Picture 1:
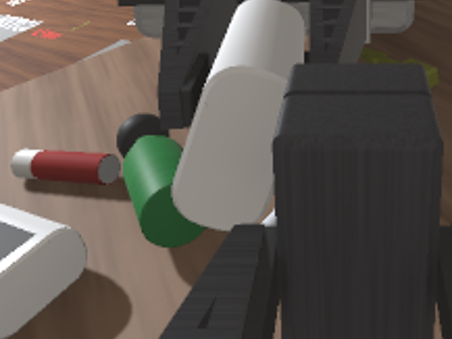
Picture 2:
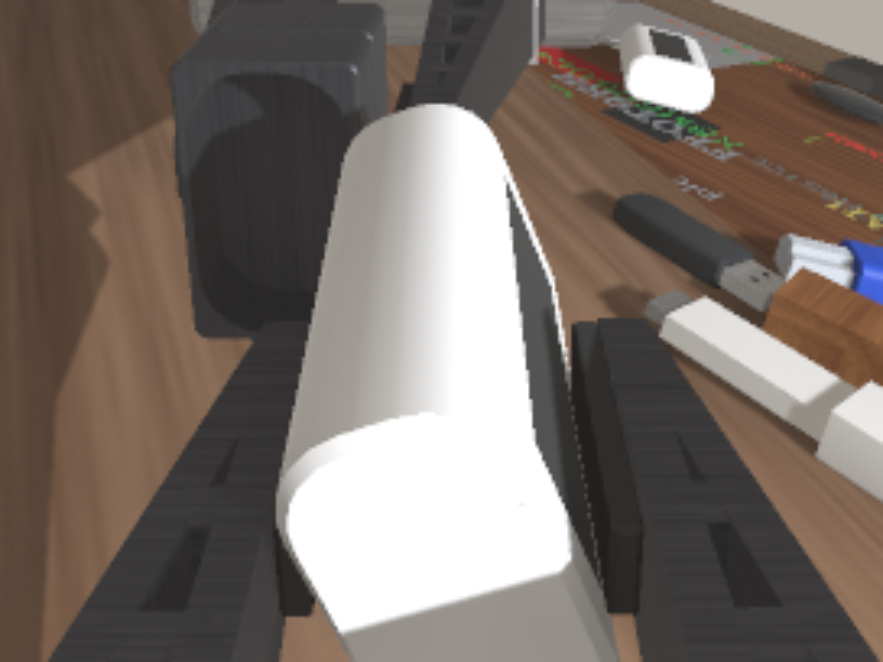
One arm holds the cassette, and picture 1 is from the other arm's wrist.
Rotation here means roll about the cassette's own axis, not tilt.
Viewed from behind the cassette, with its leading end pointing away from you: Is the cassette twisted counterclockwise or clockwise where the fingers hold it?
Counterclockwise
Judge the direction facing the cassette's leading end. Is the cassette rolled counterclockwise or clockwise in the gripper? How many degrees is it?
Clockwise, 20°
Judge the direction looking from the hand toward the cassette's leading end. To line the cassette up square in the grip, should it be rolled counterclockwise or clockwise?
Clockwise
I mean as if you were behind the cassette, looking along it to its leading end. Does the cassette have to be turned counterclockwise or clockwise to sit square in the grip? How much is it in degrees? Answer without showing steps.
Clockwise, 20°
